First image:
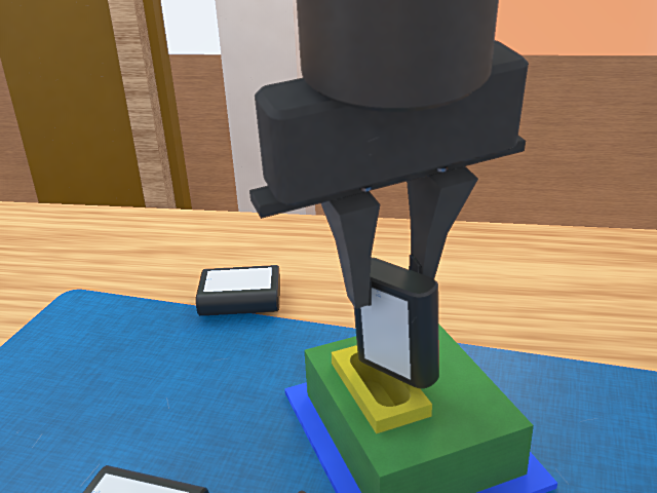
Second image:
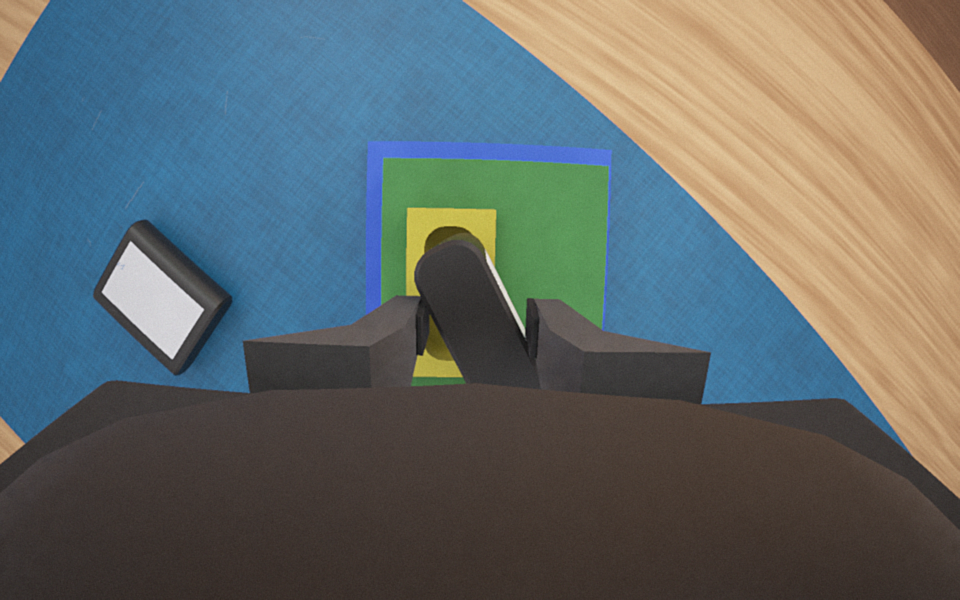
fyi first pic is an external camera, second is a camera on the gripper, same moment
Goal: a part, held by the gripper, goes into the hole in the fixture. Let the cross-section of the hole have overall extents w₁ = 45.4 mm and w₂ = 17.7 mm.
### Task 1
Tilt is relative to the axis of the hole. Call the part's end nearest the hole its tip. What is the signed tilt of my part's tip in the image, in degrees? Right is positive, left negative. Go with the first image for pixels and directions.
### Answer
3°

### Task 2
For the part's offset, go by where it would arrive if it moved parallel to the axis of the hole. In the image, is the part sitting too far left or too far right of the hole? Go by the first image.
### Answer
Right

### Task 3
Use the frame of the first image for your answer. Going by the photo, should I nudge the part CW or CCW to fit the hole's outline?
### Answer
Nudge it 28° CW.

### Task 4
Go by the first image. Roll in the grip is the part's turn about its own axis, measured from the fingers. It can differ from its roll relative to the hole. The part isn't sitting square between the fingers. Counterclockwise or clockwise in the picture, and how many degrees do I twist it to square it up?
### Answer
Clockwise, 28°

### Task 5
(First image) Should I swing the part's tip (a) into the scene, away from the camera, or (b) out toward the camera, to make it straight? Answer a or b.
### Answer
b

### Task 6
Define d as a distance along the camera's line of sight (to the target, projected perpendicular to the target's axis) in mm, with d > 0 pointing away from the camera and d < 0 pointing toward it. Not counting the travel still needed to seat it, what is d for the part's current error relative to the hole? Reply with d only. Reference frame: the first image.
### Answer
4

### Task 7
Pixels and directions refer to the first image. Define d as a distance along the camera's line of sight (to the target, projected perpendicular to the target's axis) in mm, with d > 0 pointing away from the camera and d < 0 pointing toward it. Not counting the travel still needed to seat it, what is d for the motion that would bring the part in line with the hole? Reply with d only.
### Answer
-4
